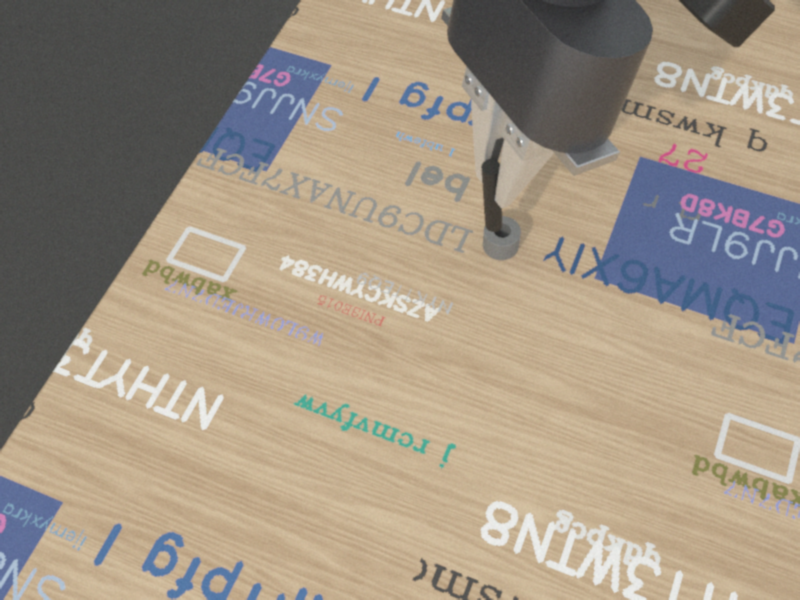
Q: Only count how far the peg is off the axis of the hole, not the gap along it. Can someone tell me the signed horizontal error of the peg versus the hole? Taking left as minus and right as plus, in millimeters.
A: -4.7 mm
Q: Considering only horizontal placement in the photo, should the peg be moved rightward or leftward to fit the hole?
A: It should be moved rightward.
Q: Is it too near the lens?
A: Yes
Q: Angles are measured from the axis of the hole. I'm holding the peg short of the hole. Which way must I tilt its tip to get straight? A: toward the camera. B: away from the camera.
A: A
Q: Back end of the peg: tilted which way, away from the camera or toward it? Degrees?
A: Toward the camera, 4°
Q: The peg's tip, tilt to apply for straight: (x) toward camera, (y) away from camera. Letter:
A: x
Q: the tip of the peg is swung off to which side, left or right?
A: right
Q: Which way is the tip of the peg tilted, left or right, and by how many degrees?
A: Right, 4 degrees
